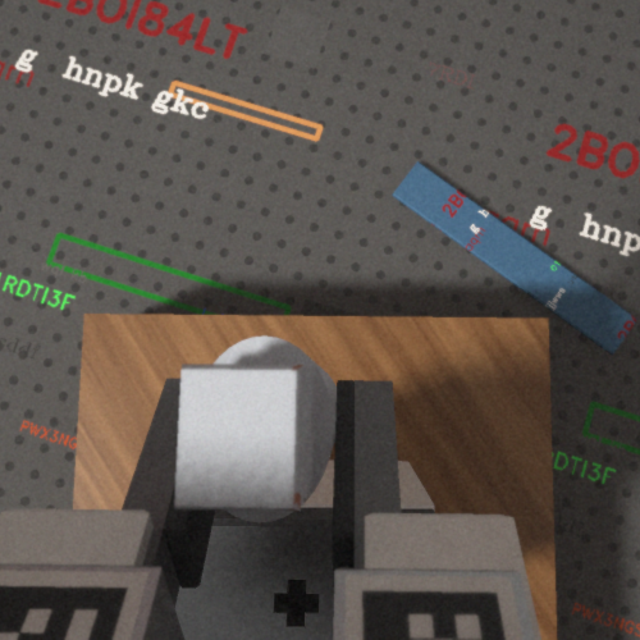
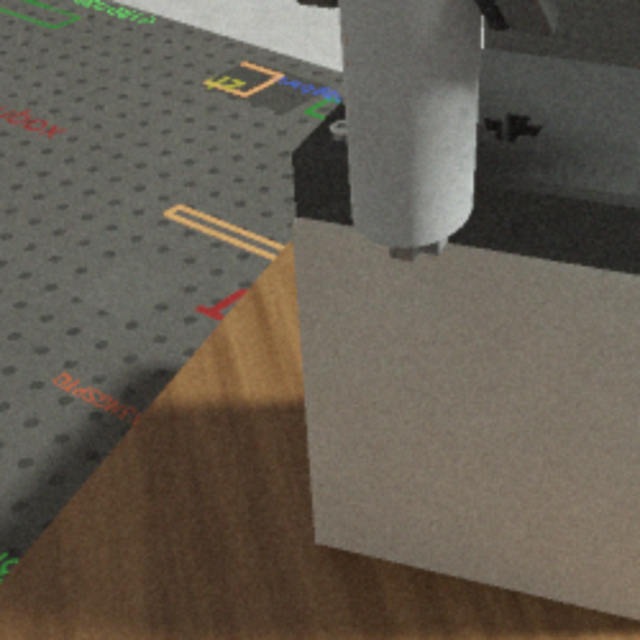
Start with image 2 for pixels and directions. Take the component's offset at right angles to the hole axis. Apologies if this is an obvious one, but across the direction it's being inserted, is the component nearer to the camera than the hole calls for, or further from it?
nearer
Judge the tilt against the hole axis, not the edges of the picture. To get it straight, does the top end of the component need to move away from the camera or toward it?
Away
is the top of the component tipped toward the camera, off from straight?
yes
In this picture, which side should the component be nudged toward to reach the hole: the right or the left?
It should be nudged toward the right.
